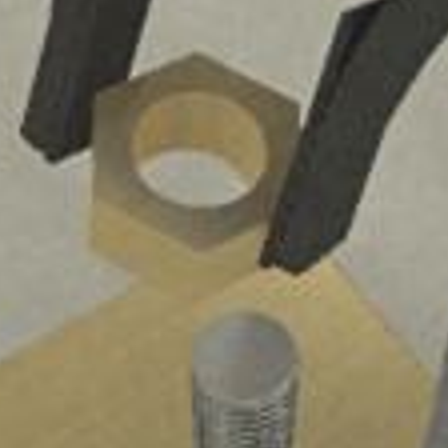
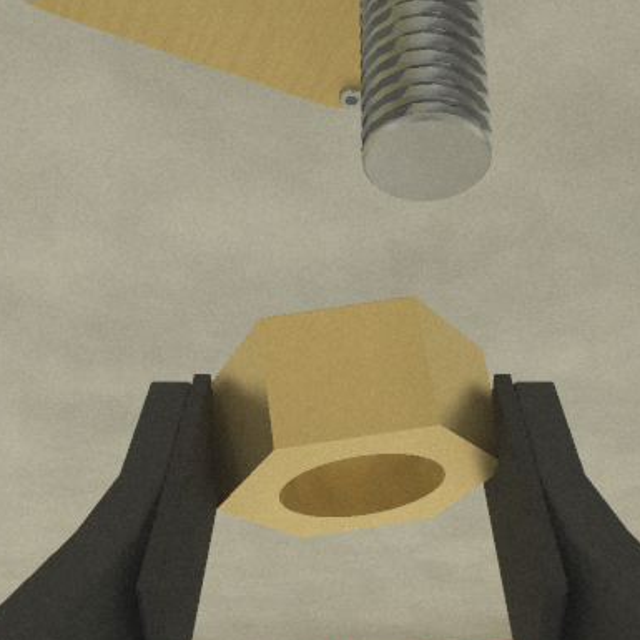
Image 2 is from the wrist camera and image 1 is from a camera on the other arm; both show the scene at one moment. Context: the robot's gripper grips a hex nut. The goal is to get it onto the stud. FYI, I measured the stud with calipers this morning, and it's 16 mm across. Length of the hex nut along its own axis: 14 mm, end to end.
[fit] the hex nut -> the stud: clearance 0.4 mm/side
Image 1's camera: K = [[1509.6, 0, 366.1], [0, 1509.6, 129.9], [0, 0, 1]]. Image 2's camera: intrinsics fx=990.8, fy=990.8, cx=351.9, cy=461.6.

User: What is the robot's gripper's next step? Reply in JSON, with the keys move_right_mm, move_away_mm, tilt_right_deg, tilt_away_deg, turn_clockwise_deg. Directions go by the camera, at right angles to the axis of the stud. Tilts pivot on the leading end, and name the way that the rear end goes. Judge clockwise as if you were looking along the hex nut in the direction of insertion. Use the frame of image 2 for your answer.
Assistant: {"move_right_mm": 9.7, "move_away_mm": 2.4, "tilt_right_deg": -8, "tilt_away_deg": 0, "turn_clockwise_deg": 0}
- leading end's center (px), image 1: [188, 204]
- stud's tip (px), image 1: [244, 355]
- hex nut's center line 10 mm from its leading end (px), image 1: [196, 163]
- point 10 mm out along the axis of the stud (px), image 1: [245, 319]
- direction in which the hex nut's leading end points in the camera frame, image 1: [-0.19, 0.55, 0.81]
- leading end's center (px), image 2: [343, 368]
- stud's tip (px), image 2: [427, 163]
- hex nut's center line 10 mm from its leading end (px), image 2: [357, 455]
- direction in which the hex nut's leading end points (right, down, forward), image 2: [-0.14, -0.92, 0.37]
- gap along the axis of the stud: 28.1 mm
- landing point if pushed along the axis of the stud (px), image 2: [343, 152]
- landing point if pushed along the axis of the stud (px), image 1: [193, 315]
